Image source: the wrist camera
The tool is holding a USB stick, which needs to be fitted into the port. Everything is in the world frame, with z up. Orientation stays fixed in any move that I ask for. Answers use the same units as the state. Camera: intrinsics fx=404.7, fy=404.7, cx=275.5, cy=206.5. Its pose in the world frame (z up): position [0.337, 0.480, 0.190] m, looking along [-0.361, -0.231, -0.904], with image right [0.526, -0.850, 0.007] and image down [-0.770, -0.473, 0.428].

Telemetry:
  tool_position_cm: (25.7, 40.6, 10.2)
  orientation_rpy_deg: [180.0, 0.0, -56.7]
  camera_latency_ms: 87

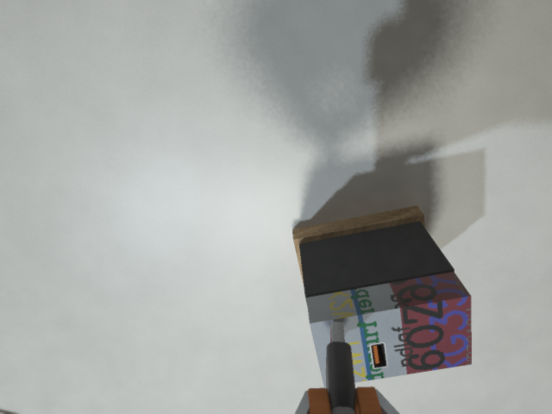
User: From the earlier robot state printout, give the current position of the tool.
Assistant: (25.7, 40.6, 10.2)
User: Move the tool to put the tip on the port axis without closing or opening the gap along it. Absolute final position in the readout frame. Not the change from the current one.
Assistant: (25.4, 38.3, 10.2)
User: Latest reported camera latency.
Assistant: 87 ms
